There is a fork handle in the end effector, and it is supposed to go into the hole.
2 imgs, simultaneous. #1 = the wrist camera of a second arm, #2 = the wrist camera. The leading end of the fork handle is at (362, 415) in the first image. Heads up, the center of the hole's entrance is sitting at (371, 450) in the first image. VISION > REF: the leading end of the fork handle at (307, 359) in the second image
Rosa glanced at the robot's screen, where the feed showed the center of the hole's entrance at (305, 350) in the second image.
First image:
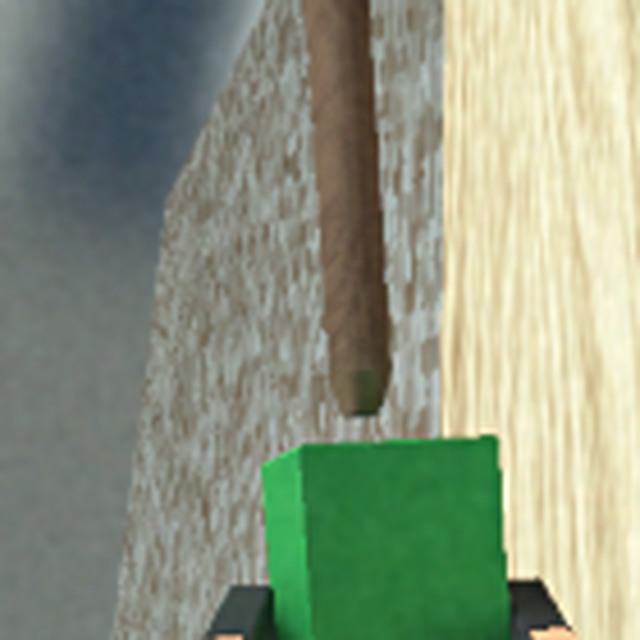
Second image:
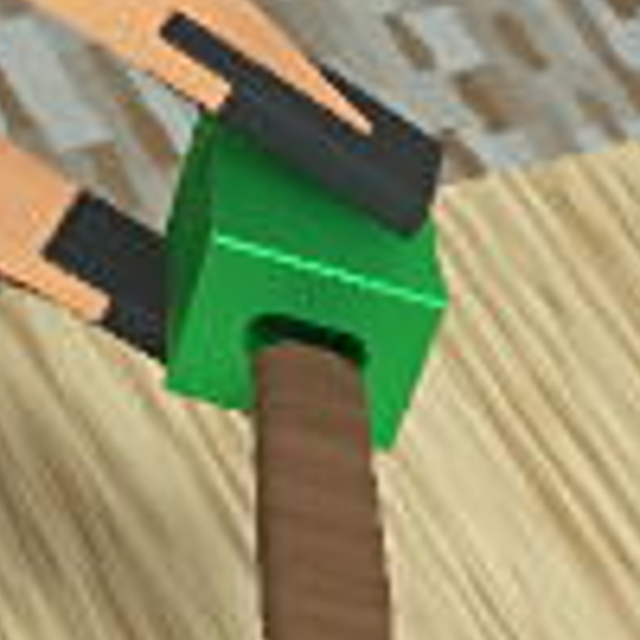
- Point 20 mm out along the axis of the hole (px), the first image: (359, 261)
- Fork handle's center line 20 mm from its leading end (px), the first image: (350, 225)
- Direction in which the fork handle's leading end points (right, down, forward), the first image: [0.06, 0.99, 0.09]
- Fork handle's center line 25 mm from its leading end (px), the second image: (315, 471)
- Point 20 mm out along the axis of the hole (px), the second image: (310, 435)
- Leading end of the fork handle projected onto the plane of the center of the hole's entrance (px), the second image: (306, 344)
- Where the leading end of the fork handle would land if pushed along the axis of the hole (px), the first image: (364, 450)

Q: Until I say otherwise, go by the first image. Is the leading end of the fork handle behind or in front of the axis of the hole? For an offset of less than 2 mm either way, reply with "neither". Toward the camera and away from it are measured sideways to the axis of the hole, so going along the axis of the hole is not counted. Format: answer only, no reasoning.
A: neither

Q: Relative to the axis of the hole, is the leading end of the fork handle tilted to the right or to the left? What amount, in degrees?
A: 0°
